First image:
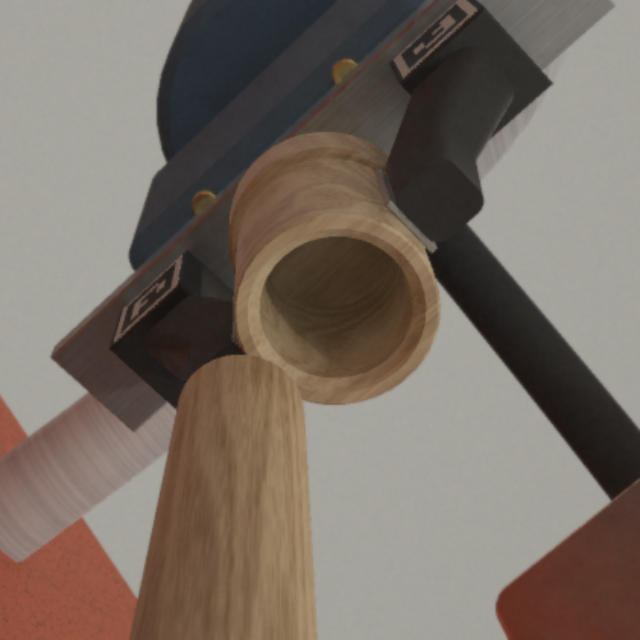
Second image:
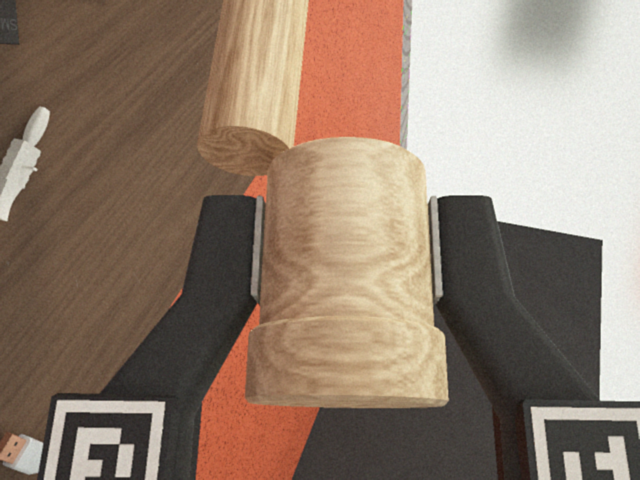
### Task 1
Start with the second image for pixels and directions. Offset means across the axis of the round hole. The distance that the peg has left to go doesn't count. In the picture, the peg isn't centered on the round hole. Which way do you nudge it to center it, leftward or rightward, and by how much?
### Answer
Rightward, 17.7 mm
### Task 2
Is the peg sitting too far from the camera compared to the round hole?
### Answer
Yes
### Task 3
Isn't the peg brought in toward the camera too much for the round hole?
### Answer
No
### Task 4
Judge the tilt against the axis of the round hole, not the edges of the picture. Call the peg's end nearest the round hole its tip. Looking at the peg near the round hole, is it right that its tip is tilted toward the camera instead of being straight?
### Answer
Yes
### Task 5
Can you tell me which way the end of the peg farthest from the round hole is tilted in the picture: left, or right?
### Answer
Right
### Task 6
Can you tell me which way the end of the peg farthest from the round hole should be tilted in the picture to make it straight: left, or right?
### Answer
Left
